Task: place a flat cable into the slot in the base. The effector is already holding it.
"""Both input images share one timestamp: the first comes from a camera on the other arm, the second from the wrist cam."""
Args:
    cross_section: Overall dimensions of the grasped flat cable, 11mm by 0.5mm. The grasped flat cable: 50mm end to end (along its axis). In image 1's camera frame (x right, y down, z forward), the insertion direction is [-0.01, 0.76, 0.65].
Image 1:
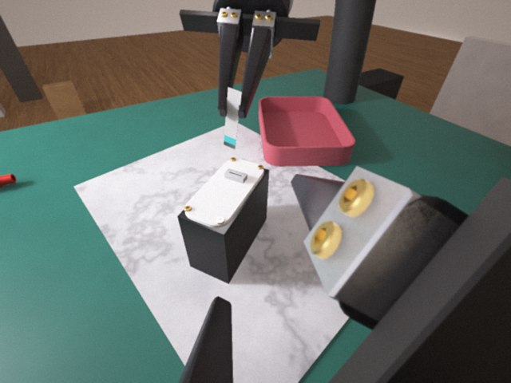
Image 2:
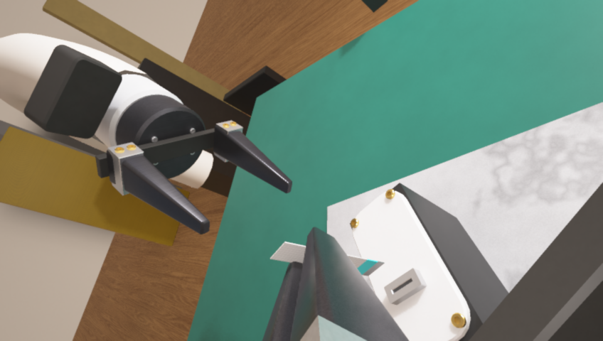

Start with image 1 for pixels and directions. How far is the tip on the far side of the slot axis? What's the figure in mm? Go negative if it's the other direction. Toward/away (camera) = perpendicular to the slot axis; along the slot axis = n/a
2.8

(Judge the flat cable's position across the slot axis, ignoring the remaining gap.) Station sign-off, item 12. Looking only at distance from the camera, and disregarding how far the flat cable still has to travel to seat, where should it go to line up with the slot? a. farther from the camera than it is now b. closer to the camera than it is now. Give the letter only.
b

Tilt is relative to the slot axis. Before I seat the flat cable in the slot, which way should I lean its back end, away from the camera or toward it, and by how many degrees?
Away from the camera, by 5 degrees.

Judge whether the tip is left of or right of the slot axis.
Left

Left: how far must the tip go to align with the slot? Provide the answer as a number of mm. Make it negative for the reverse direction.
-4.3

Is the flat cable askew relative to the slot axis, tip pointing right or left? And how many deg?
Left, 7 degrees

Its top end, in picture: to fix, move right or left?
left

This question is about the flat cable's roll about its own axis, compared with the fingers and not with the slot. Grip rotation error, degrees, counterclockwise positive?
-20°

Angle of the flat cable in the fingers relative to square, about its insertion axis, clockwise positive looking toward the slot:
+20°
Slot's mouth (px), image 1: [235, 173]
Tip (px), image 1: [229, 146]
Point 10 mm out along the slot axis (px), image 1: [235, 164]
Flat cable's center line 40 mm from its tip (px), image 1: [233, 102]
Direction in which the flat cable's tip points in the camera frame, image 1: [-0.14, 0.71, 0.70]
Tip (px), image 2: [376, 269]
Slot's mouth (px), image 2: [401, 285]
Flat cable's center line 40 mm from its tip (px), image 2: [300, 254]
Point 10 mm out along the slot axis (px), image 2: [389, 281]
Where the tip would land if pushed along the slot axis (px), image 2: [410, 281]
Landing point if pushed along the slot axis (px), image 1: [230, 172]

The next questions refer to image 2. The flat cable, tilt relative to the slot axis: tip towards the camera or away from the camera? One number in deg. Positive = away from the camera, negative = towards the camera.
-6

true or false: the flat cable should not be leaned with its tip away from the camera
false
